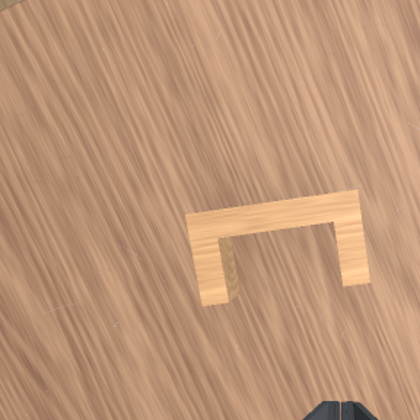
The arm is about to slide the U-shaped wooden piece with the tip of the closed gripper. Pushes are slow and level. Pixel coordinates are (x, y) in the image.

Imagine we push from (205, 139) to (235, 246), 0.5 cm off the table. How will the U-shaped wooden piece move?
It slides, and turns counterclockwise by about 25° (seen from above).

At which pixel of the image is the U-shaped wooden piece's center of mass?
(279, 234)

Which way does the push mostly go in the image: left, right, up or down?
down
